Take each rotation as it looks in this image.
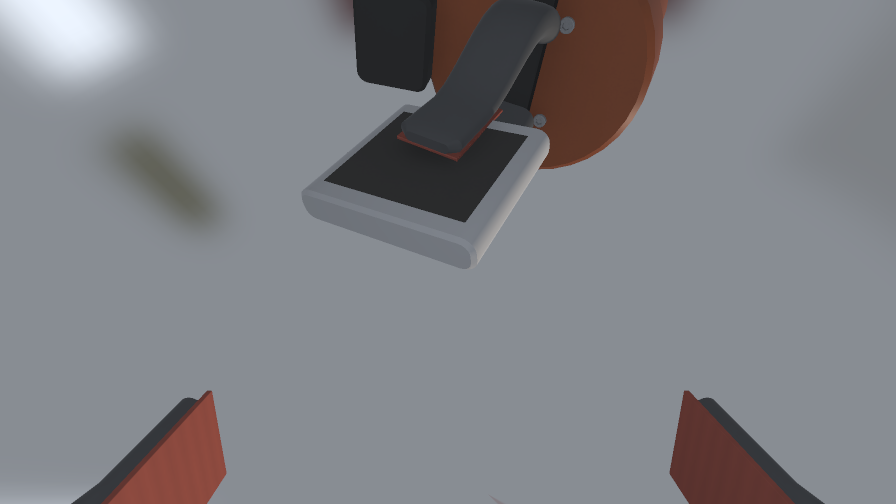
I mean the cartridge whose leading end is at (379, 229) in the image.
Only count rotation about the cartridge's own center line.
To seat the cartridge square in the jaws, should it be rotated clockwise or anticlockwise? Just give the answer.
Clockwise
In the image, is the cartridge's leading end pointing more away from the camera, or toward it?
Toward
